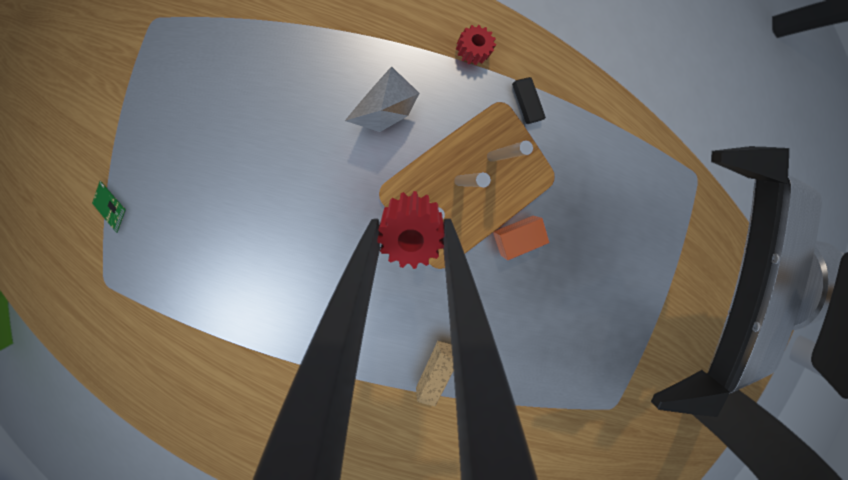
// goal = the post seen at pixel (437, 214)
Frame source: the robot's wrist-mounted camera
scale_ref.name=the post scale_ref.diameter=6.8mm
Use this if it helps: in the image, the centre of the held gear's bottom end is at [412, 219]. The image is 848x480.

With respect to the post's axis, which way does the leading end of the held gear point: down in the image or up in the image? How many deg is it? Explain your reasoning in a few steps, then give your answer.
Leading end at [412, 219]
10 mm back along its center line: [411, 231]
If it were straight, that would be at [413, 222]
The difference has a component of 9.6 px down in the image
At about 2.76 px/mm, that's 9.6 / 2.76 = 3.5 mm
Its rear end leans asin(3.5 / 10) = 20° that way, so its leading end points up in the image
Final answer: Up, 20°
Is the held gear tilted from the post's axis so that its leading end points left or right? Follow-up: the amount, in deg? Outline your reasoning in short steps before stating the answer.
Leading end at [412, 219]
10 mm back along its center line: [411, 231]
If it were straight, that would be at [413, 222]
The difference has a component of 2.1 px left
At about 2.78 px/mm, that's 2.1 / 2.78 = 0.8 mm
Its rear end leans asin(0.8 / 10) = 5° that way, so its leading end points right
Final answer: Right, 5°
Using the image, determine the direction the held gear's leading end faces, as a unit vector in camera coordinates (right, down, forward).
[0.00, -0.50, 0.86]
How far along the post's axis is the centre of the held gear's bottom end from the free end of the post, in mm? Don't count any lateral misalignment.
Unclear from nearly end-on: probably 11 to 27 mm. A look from the side would help.
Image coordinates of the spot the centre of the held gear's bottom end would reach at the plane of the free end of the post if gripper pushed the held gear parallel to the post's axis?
[410, 214]
